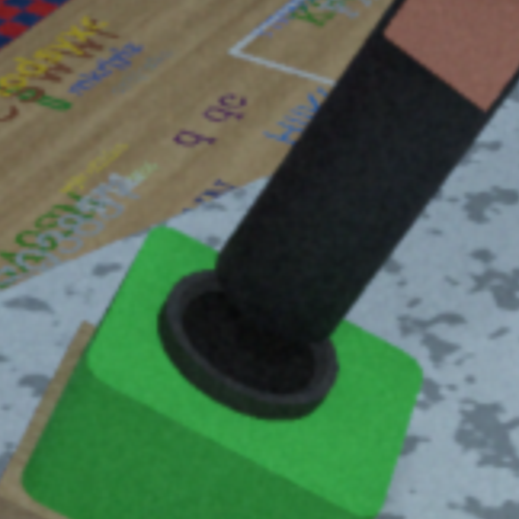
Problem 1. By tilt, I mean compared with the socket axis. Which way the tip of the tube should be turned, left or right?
It should be turned to the right.

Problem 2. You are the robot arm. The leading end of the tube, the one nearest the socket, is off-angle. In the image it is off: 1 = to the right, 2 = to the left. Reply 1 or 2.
2

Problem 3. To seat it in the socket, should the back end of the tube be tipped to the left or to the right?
left

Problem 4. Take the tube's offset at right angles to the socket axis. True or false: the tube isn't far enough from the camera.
False

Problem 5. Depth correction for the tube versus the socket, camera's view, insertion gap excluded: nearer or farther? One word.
nearer

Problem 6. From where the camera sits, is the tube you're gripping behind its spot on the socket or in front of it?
Behind
